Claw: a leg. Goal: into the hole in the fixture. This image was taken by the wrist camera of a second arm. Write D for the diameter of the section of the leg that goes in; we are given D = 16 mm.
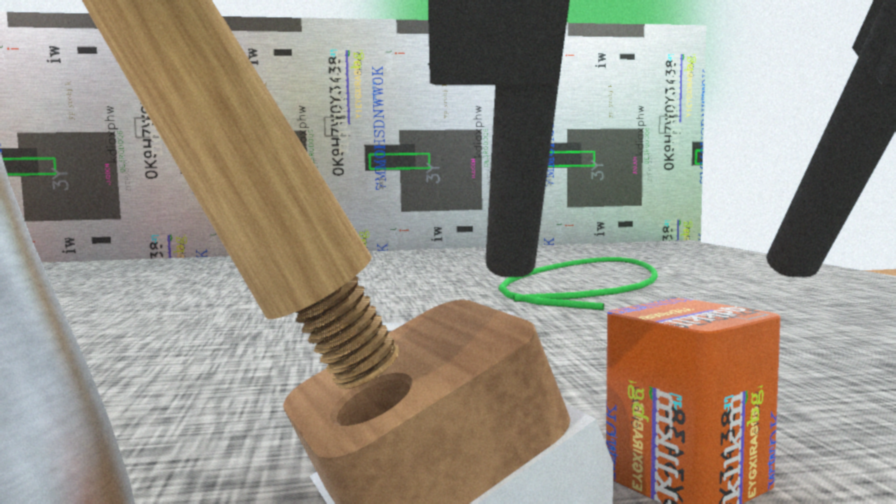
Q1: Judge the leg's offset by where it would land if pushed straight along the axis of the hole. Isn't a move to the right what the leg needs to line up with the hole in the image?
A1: No

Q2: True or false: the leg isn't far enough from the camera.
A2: False

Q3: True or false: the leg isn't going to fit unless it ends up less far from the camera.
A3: True

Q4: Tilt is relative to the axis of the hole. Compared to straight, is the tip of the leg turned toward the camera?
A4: Yes

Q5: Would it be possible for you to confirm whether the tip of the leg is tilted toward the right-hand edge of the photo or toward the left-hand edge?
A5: It is tilted toward the right-hand edge.

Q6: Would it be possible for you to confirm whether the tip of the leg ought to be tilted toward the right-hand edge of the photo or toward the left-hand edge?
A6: It ought to be tilted toward the left-hand edge.
